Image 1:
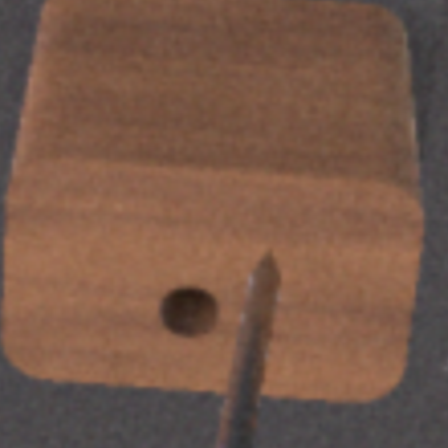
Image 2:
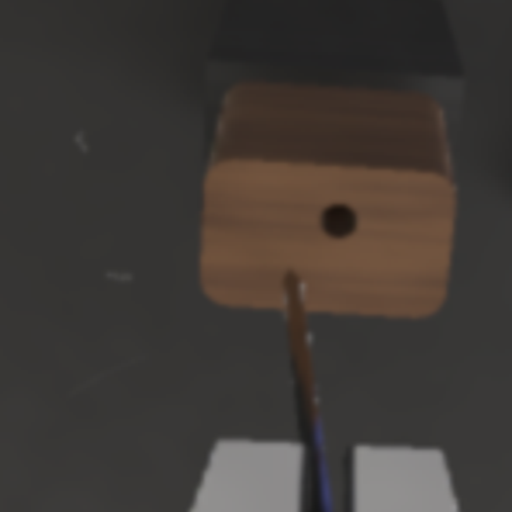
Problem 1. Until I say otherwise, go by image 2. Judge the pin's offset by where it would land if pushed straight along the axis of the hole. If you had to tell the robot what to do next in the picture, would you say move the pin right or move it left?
I'd say move it right.

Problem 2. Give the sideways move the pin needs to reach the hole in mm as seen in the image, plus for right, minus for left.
+6.0 mm

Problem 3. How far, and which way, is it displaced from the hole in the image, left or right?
6.0 mm left

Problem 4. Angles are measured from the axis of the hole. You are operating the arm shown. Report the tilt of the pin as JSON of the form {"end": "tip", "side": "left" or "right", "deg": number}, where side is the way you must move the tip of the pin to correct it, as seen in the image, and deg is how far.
{"end": "tip", "side": "right", "deg": 6}

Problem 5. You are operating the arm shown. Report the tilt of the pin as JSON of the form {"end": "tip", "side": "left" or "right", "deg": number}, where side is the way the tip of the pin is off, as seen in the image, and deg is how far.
{"end": "tip", "side": "left", "deg": 6}

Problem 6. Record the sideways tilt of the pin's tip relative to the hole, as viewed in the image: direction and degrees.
Left, 6°

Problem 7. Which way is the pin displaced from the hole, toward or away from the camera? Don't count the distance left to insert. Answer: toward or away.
away

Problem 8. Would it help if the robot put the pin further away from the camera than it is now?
No

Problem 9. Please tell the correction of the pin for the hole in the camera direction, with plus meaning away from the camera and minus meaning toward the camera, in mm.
-6.9 mm
